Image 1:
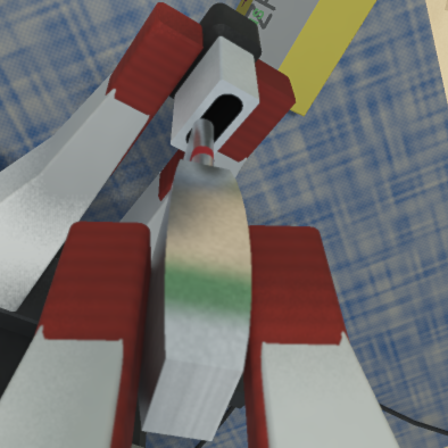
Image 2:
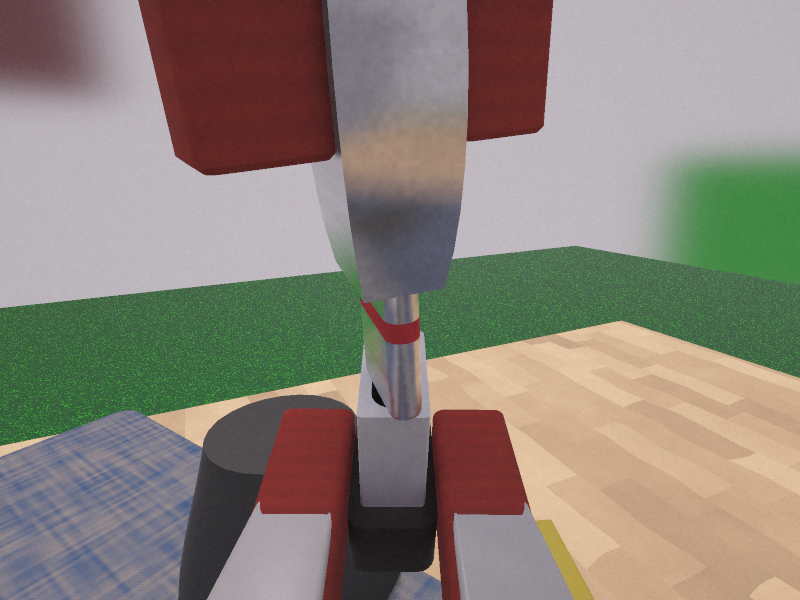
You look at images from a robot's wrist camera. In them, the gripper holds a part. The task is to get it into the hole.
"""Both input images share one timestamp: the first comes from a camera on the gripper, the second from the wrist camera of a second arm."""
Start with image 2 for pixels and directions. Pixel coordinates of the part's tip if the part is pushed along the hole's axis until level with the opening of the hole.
(392, 397)
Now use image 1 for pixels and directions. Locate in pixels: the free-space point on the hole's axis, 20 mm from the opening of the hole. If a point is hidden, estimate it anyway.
(214, 221)
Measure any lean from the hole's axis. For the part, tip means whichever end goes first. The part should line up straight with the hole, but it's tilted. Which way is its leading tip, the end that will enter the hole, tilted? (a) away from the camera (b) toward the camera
a
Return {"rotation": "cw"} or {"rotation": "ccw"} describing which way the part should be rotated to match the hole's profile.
{"rotation": "cw"}
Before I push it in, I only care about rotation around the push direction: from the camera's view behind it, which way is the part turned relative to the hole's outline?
Counterclockwise
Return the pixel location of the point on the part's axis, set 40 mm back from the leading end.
(190, 385)
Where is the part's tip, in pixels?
(196, 146)
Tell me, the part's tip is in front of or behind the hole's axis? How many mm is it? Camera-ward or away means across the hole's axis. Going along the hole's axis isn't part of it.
Behind, 4 mm
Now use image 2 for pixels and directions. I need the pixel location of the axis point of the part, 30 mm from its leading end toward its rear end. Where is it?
(370, 46)
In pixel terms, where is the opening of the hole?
(394, 369)
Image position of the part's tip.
(392, 389)
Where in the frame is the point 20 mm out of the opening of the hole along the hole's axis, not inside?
(395, 187)
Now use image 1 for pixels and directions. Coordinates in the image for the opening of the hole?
(213, 123)
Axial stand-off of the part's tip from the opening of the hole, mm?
1 mm
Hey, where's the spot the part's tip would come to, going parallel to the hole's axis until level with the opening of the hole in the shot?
(197, 141)
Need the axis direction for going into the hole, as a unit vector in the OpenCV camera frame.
[0.01, -0.58, 0.82]
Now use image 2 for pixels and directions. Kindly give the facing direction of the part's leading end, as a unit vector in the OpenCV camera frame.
[0.04, 0.90, 0.42]
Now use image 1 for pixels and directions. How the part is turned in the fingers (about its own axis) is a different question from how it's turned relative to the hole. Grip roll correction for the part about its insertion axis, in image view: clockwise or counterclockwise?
counterclockwise
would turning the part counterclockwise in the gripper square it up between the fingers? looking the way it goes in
yes
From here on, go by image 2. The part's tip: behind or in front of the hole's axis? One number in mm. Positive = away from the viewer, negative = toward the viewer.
-4
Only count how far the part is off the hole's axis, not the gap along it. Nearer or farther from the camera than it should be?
nearer
